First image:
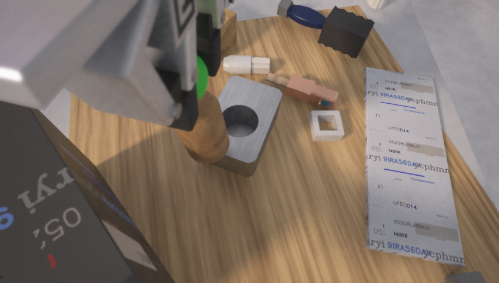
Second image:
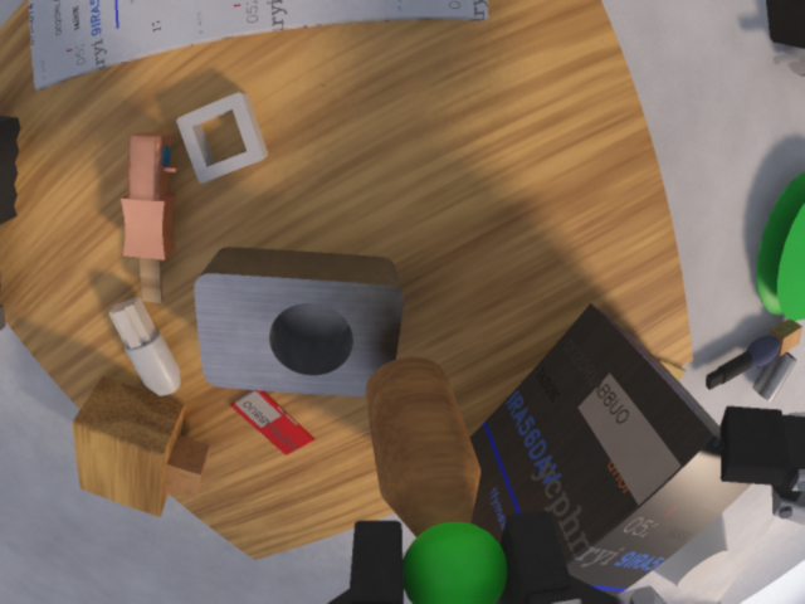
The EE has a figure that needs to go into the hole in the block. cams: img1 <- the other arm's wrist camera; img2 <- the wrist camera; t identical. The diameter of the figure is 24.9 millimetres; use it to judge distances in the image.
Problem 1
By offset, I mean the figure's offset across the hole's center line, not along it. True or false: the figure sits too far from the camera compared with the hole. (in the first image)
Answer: False
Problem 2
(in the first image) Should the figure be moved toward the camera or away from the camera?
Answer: away from the camera
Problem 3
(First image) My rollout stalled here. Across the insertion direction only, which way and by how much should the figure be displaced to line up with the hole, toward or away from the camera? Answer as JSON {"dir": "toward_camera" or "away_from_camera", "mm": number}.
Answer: {"dir": "away_from_camera", "mm": 22.5}
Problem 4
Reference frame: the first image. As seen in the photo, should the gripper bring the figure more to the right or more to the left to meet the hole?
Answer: It should bring it more to the right.
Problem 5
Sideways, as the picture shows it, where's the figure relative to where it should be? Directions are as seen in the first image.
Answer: Too far left
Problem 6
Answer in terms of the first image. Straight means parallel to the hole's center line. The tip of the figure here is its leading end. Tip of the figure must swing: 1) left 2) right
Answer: 1
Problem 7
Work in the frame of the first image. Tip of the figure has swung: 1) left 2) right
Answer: 2
